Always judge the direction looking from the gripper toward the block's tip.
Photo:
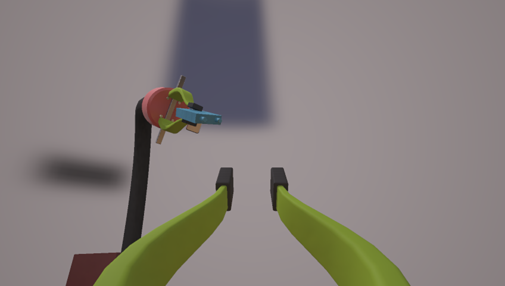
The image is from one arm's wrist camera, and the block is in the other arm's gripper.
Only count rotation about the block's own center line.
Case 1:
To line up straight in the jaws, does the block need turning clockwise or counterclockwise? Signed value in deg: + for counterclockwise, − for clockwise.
17

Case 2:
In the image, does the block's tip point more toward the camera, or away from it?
toward
